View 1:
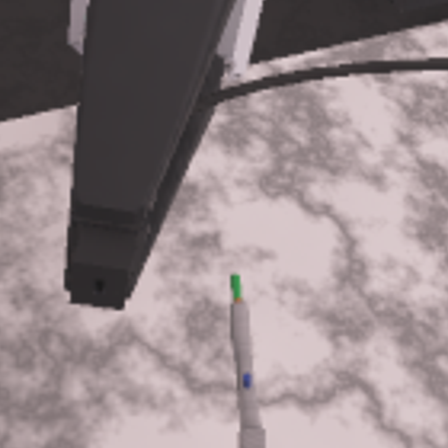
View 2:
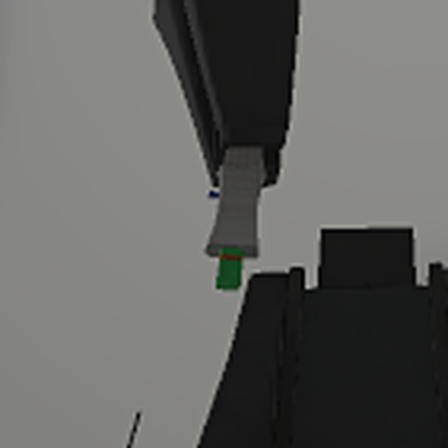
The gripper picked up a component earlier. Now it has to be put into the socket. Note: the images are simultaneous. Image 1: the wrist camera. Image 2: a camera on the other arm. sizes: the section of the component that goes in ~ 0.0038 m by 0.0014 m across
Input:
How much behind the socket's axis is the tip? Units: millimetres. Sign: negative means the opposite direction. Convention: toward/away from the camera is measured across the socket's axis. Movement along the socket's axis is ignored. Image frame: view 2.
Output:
23.4
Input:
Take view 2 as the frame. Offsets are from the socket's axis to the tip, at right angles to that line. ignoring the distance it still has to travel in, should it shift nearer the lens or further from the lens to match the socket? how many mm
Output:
nearer the lens, 23.4 mm
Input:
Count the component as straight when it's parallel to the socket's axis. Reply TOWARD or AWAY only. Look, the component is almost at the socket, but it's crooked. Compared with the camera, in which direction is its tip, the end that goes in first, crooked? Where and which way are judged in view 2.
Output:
TOWARD
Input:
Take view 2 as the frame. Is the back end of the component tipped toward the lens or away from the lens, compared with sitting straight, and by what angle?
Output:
Away from the lens, 9°
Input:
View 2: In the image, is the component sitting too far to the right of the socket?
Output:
No
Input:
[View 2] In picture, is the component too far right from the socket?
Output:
No
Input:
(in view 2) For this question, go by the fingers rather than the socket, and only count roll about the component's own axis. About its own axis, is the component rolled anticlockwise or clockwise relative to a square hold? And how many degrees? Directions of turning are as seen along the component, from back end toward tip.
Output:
Can't tell exactly from this view: probably between 12° clockwise and 22° anticlockwise. A closer look or another angle would help.
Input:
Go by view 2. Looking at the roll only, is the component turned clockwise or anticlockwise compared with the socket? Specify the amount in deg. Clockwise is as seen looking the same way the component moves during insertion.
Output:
Can't tell exactly from this view: probably between 12° clockwise and 22° anticlockwise. I'd look again from closer, or from another side.
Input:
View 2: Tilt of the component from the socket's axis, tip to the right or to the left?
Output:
right
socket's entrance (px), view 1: (98, 287)
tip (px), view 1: (235, 281)
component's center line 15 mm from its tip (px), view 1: (244, 366)
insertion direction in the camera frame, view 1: [0.00, -0.65, 0.76]
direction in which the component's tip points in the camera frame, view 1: [-0.16, -0.62, 0.77]
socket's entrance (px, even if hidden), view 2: (367, 252)
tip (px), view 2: (228, 286)
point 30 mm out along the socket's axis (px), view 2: (367, 94)
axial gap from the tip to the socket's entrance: 10.8 mm
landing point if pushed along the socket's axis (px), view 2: (216, 354)
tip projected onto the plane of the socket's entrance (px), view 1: (240, 227)
